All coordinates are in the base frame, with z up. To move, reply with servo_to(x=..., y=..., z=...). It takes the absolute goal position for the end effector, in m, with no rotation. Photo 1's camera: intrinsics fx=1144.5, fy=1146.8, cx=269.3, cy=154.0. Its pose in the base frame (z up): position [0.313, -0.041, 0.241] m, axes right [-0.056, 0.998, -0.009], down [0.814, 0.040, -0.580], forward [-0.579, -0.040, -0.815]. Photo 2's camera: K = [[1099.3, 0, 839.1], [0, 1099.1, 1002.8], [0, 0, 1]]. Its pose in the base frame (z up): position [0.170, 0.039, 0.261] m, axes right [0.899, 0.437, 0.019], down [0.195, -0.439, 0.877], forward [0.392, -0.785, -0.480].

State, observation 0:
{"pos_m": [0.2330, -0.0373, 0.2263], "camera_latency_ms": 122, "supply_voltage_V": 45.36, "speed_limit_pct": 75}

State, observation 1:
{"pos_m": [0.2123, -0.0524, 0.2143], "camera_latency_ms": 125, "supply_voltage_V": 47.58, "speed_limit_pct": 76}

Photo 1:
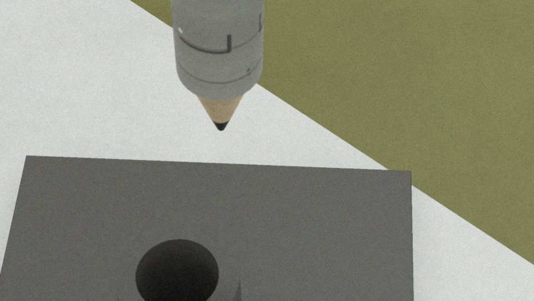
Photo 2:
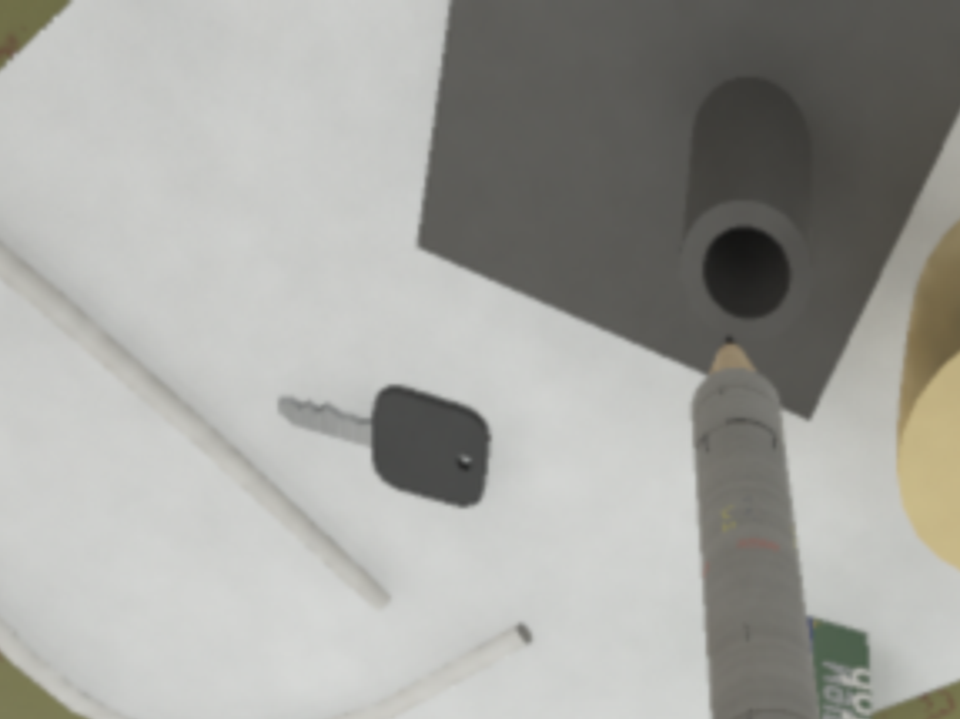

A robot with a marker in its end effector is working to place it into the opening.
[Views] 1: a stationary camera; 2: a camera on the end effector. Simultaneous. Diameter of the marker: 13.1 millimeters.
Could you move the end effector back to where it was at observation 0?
servo_to(x=0.2330, y=-0.0373, z=0.2263)
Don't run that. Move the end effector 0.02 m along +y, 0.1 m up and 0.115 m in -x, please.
servo_to(x=0.0973, y=-0.0324, z=0.3143)
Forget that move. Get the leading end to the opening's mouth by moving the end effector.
servo_to(x=0.2181, y=-0.0620, z=0.1748)
